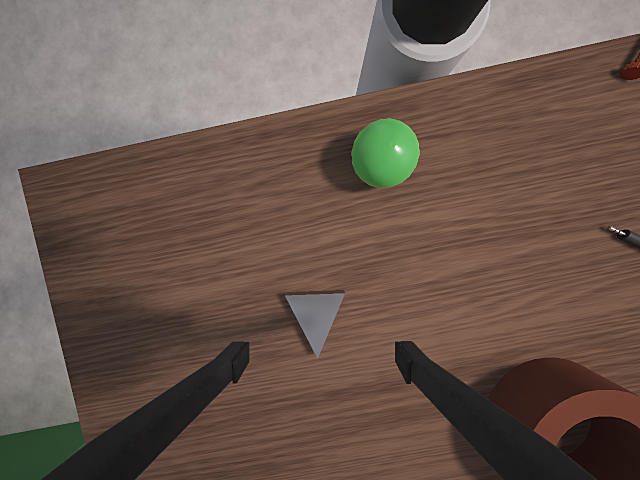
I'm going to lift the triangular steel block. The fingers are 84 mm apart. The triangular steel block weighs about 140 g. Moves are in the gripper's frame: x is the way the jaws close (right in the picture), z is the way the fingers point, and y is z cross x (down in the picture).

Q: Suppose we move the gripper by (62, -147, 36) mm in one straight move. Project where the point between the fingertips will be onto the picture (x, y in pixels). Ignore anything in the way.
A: (410, 116)

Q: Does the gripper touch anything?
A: No

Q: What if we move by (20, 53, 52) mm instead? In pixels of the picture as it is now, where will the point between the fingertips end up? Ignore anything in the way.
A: (348, 387)

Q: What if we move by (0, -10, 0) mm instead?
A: (321, 334)

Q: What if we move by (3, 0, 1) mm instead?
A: (327, 350)

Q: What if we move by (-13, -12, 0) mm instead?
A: (298, 330)

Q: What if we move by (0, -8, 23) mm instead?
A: (322, 324)

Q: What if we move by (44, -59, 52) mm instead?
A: (379, 243)

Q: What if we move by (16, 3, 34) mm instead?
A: (345, 332)

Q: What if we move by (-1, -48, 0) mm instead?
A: (319, 269)
